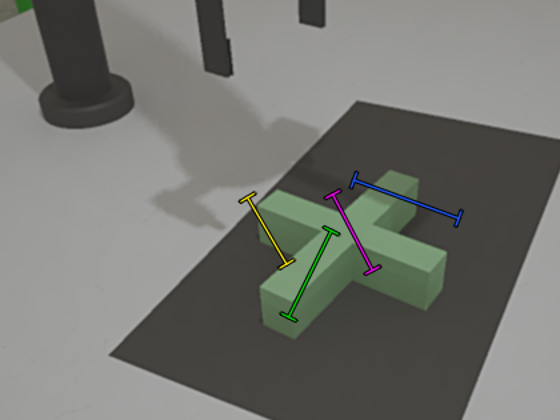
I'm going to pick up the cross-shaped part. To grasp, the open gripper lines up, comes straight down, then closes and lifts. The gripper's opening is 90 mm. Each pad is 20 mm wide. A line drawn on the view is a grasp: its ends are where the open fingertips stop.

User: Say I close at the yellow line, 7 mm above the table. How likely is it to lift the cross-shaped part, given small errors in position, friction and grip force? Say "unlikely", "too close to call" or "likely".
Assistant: unlikely
